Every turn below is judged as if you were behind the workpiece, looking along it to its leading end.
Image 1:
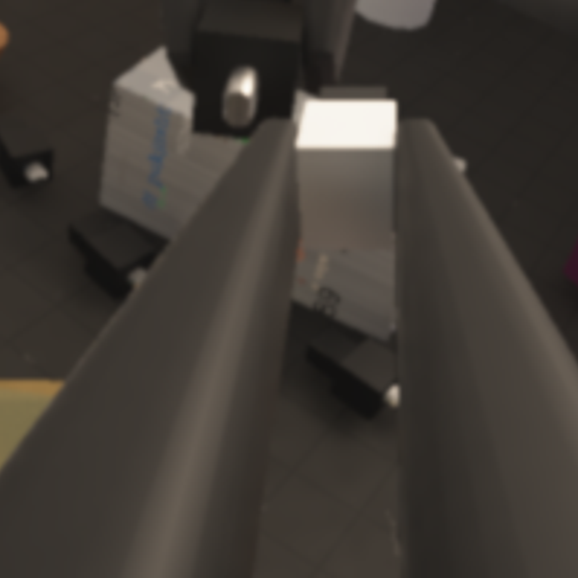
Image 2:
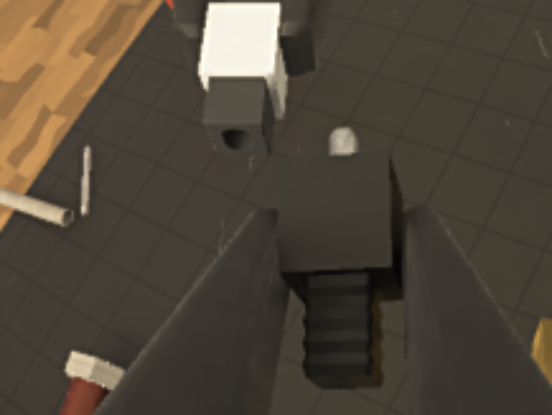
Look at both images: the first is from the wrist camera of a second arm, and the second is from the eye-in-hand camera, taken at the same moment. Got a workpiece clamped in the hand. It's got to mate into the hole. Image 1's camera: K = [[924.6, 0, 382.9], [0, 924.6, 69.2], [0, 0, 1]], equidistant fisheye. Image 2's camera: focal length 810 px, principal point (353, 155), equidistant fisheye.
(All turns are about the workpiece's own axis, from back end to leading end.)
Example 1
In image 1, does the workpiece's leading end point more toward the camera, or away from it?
Toward
